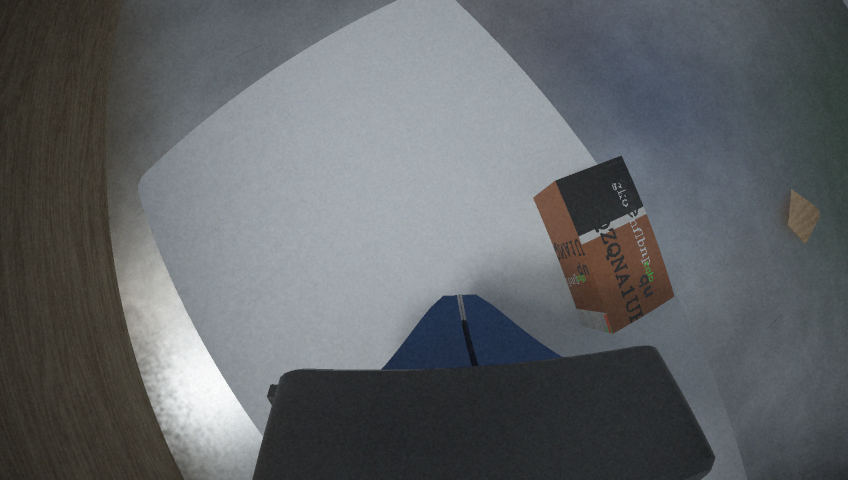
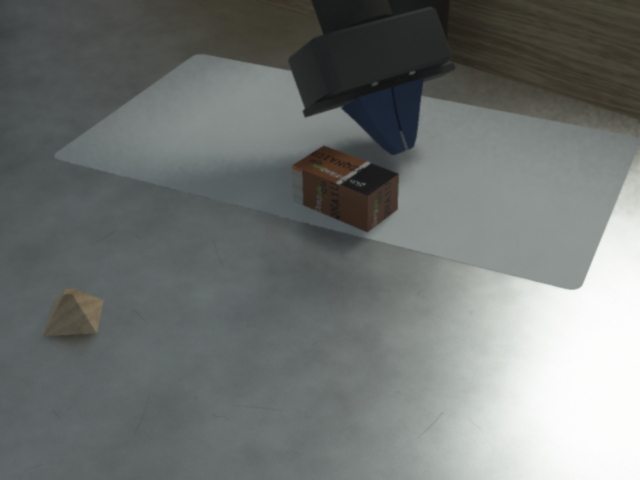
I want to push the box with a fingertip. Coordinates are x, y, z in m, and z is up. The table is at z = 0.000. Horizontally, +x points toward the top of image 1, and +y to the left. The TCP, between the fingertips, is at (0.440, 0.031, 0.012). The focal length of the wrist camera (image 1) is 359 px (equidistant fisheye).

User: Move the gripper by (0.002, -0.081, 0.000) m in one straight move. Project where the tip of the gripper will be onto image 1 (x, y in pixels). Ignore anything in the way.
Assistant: (625, 294)

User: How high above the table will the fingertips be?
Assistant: 0.012 m

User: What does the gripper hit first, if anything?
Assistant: The box
